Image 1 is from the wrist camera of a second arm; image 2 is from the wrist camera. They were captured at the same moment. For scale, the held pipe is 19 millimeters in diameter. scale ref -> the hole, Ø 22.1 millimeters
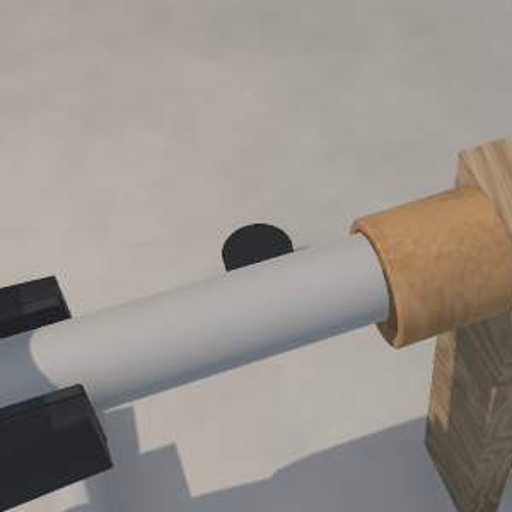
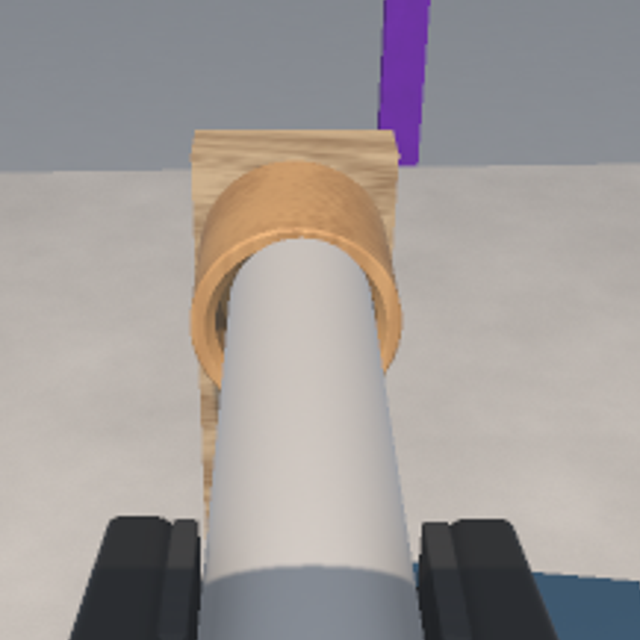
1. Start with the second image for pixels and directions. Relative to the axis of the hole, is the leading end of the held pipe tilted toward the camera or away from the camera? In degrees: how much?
1 deg away
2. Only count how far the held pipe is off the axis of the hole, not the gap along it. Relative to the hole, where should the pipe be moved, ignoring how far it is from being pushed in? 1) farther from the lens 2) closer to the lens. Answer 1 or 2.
1
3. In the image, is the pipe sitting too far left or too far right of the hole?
Right
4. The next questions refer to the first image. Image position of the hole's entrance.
(374, 284)
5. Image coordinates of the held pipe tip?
(371, 276)
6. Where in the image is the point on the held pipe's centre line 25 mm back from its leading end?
(257, 312)
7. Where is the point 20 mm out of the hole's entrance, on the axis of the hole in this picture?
(285, 314)
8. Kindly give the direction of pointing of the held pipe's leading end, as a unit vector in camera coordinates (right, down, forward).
[0.93, -0.29, 0.21]
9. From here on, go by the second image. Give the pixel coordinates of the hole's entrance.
(295, 329)
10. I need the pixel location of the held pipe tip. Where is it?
(300, 305)
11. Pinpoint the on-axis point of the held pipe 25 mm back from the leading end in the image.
(303, 398)
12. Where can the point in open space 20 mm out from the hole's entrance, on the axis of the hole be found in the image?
(298, 405)
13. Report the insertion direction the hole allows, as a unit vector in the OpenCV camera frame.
[0.01, -0.56, 0.83]
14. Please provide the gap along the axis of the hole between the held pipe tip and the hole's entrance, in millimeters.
1.0
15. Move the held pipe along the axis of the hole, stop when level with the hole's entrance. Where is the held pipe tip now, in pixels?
(300, 301)
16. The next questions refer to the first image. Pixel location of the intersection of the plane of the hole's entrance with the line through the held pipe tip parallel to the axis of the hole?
(375, 275)
